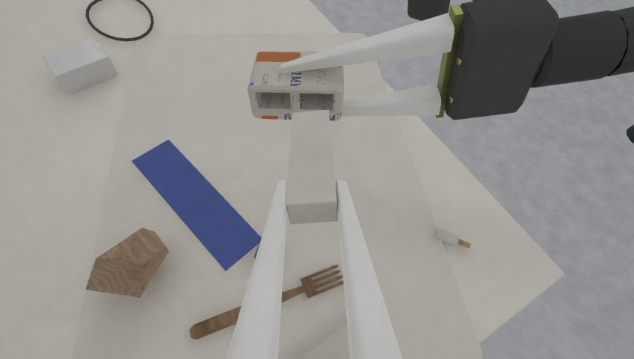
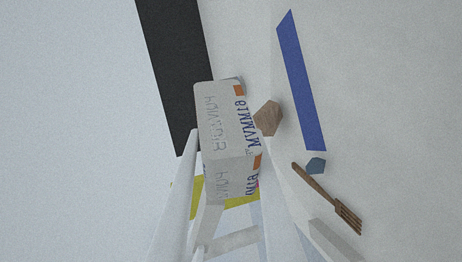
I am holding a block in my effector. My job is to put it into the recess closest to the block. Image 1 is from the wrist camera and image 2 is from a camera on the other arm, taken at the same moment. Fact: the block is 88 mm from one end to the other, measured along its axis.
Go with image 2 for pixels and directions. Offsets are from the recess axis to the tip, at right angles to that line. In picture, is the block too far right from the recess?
No
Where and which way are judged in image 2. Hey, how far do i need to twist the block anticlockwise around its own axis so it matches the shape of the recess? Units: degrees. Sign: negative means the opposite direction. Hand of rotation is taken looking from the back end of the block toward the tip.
-5
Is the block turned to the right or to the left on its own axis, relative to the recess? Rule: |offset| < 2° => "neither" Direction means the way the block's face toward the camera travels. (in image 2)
Left
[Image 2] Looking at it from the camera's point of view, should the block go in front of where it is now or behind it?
front
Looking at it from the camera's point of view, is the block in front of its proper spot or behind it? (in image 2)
behind
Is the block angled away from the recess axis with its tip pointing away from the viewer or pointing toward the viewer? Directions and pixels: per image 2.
Away
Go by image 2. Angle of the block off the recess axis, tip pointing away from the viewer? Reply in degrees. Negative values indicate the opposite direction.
5
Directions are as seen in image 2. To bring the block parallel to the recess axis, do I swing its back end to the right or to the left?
Right
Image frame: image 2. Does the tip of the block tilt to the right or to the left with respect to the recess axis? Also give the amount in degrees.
Right, 12°
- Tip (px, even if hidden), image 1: (311, 120)
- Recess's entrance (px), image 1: (316, 103)
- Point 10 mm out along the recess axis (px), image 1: (315, 112)
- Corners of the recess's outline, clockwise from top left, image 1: (298, 94), (333, 95), (332, 111), (299, 110)
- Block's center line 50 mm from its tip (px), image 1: (312, 165)
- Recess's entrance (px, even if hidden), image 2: (223, 174)
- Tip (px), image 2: (214, 191)
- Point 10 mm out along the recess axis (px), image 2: (223, 181)
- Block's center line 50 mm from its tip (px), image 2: (205, 222)
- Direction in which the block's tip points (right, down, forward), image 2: [0.22, -0.74, -0.63]
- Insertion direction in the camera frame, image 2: [0.01, -0.70, -0.72]
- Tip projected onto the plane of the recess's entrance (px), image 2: (213, 173)
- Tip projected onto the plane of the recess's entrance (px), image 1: (313, 96)
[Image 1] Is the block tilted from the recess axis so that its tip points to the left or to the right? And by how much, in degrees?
Left, 3°
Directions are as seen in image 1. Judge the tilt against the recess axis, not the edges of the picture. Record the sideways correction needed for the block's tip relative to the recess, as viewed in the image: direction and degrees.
Right, 3°
